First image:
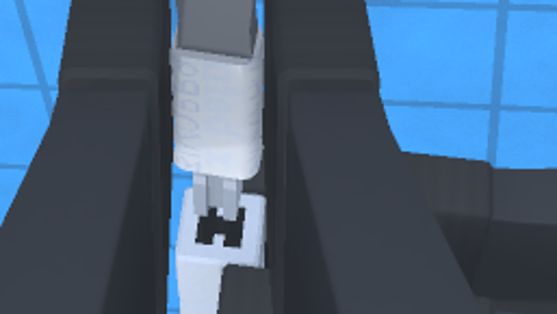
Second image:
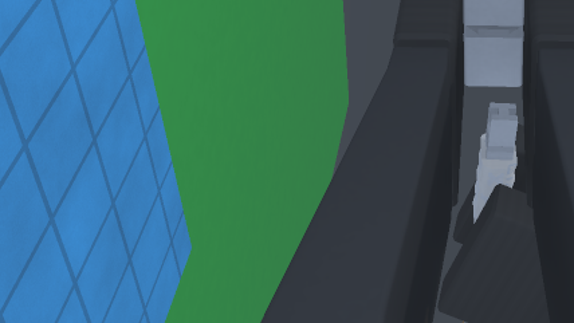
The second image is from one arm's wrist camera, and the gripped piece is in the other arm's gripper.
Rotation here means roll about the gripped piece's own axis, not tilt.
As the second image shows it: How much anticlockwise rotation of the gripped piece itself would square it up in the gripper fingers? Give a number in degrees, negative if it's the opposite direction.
-10.8
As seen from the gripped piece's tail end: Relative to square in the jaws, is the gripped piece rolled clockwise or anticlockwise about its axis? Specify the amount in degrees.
10.8 degrees clockwise
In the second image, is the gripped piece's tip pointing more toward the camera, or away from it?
toward
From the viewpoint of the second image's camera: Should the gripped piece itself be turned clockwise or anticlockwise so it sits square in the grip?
clockwise
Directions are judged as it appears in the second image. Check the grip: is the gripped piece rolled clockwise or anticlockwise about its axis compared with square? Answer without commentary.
anticlockwise
